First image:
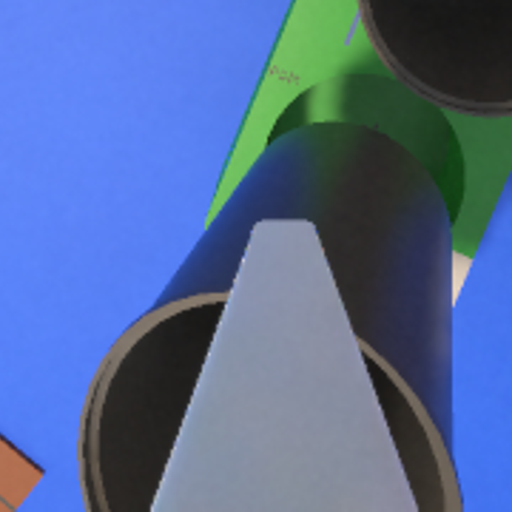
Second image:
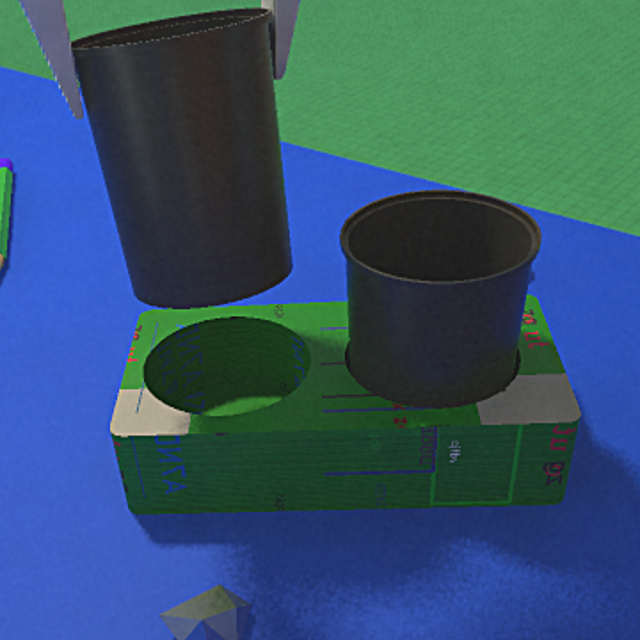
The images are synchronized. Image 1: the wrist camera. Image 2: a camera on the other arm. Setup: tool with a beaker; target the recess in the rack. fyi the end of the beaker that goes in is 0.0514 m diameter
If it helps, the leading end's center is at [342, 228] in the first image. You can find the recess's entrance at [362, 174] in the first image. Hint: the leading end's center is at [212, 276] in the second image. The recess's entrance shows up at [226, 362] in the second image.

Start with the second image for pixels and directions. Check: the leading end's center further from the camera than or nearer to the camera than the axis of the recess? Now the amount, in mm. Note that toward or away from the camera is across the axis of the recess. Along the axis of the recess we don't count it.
further, 6.1 mm

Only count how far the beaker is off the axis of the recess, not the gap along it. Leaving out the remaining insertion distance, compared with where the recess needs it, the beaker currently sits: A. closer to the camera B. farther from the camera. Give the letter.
B

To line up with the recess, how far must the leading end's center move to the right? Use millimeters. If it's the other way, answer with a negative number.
+1.1

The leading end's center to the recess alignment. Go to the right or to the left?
right

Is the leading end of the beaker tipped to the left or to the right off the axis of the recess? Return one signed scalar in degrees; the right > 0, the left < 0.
+3

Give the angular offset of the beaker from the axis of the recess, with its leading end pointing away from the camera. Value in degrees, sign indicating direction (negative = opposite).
-10

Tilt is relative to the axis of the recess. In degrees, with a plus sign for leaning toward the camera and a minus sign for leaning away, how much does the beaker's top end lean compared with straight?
-10°
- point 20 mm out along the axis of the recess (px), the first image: [366, 210]
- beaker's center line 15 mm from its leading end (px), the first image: [330, 264]
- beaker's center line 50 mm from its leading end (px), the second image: [183, 113]
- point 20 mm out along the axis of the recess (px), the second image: [220, 311]
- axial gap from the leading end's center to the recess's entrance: 29.6 mm
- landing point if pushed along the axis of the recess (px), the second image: [222, 352]
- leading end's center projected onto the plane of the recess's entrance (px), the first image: [340, 172]
